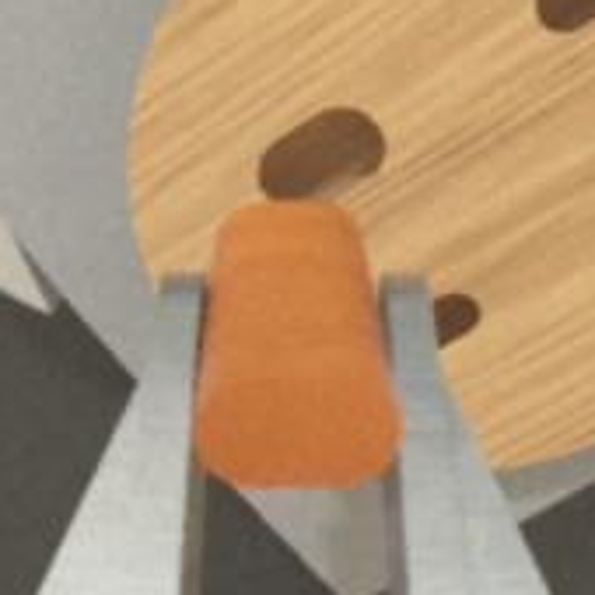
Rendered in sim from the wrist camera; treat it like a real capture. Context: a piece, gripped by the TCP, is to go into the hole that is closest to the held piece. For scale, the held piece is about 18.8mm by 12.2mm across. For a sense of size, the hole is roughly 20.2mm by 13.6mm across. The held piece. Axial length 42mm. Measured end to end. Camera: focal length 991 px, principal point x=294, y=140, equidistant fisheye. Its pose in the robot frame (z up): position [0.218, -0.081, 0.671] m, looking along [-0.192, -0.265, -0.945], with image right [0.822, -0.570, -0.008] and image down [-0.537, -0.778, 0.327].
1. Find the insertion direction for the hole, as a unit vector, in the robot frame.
[0.00, 0.00, -1.00]
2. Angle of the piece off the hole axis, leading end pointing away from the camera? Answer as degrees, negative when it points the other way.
+1
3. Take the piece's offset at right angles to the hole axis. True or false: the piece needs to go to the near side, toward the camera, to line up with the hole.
True
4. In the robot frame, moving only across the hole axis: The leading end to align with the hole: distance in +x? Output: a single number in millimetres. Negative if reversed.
+5.4
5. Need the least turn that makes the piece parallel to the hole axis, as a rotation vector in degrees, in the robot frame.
[0, -2, 0]
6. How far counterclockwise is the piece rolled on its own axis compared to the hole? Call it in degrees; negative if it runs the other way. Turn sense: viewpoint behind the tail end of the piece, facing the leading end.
-35
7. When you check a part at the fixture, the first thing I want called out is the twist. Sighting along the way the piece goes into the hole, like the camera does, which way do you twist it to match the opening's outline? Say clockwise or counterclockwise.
counterclockwise
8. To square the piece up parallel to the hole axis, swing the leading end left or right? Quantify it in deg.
right, 2°
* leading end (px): x=288, y=246
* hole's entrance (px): x=321, y=163
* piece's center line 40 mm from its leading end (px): x=297, y=425
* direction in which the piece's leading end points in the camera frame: [-0.02, -0.31, 0.95]
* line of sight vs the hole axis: 20°
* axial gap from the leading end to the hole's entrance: 22.3 mm
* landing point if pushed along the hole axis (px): x=290, y=182
